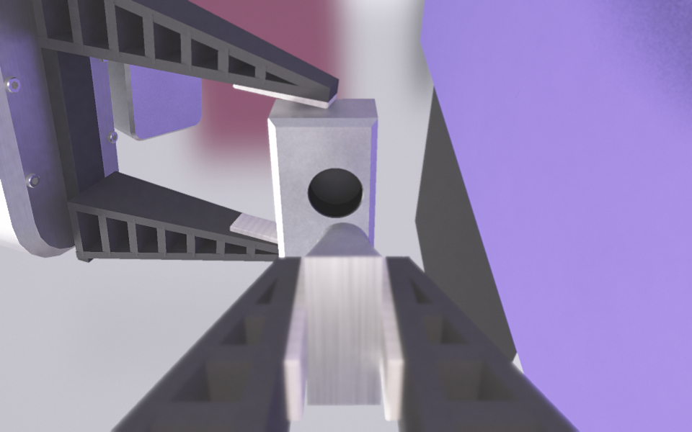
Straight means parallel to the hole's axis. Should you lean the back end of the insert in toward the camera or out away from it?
away
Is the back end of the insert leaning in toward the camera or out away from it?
toward
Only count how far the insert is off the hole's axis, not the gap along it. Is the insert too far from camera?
Yes
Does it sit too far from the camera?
Yes.
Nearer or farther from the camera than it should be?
farther
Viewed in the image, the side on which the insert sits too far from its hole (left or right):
Right
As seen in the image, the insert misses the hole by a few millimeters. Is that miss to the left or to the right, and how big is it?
To the right, 2.5 mm
